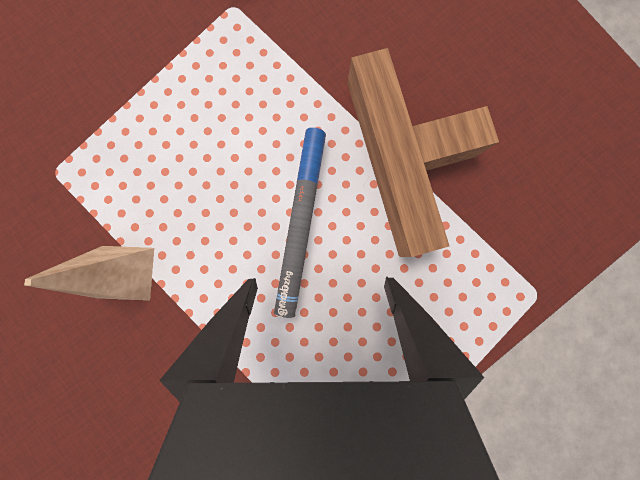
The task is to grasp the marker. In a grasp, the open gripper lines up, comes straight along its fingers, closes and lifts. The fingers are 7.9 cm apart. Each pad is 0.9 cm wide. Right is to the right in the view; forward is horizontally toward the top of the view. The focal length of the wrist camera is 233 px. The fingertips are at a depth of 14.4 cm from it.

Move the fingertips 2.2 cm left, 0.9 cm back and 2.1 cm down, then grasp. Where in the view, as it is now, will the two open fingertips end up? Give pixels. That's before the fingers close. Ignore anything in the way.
[234, 291] and [346, 290]

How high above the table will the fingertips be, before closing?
1.7 cm

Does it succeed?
No.
